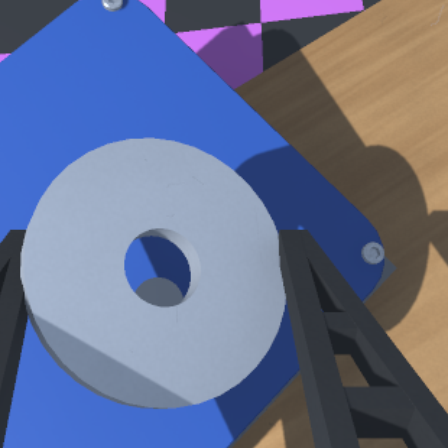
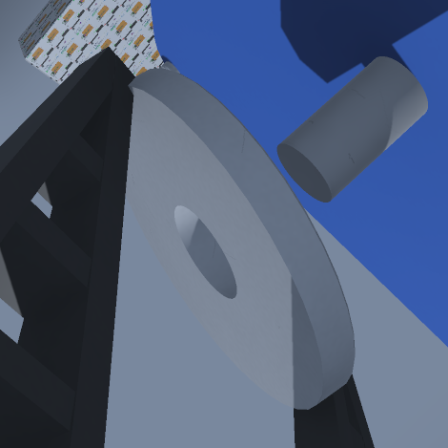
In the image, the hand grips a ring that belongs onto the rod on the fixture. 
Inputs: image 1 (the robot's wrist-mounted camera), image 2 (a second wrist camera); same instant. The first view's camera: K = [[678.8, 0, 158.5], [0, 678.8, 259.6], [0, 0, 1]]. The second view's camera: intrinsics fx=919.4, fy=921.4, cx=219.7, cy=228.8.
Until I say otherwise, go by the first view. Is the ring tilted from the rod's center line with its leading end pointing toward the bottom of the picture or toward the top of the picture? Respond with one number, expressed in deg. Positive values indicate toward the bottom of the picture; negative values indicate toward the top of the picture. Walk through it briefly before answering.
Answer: Leading end at (154, 273)
10 mm back along its center line: (174, 259)
If it were straight, that would be at (161, 259)
The difference has a component of 0.7 px toward the top of the picture
At about 6.39 px/mm, that's 0.7 / 6.39 = 0.1 mm
Its back end leans asin(0.1 / 10) = 1° that way, so its leading end points toward the bottom of the picture
Answer: 1
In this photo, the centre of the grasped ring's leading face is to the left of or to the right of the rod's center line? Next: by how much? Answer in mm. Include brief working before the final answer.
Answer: Leading end at (154, 273), rod at (158, 302)
Gap along the axis ≈ 10.2 mm
Pushed straight on, it lands at (148, 285)
Its miss has a component of 10.0 px to the left
Scale that way ≈ 5.51 px/mm
Offset = 10.0 / 5.51 = 1.8 mm
Answer: Left, 1.8 mm
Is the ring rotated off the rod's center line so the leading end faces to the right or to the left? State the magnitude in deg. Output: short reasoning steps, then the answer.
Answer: Leading end at (154, 273)
10 mm back along its center line: (174, 259)
If it were straight, that would be at (161, 259)
The difference has a component of 12.6 px to the right
At about 6.52 px/mm, that's 12.6 / 6.52 = 1.9 mm
Its back end leans asin(1.9 / 10) = 11° that way, so its leading end points to the left
Answer: Left, 11°
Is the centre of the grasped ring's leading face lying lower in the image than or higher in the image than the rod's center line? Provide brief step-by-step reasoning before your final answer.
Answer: Leading end at (154, 273), rod at (158, 302)
Gap along the axis ≈ 10.2 mm
Pushed straight on, it lands at (148, 285)
Its miss has a component of 17.1 px toward the top of the picture
Scale that way ≈ 5.46 px/mm
Offset = 17.1 / 5.46 = 3.1 mm
Answer: Higher
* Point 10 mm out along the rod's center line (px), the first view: (165, 292)
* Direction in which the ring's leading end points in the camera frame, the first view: [-0.30, 0.23, 0.93]
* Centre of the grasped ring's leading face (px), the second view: (236, 233)
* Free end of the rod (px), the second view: (303, 173)
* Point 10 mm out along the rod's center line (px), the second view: (243, 228)
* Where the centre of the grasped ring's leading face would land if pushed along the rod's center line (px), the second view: (295, 178)
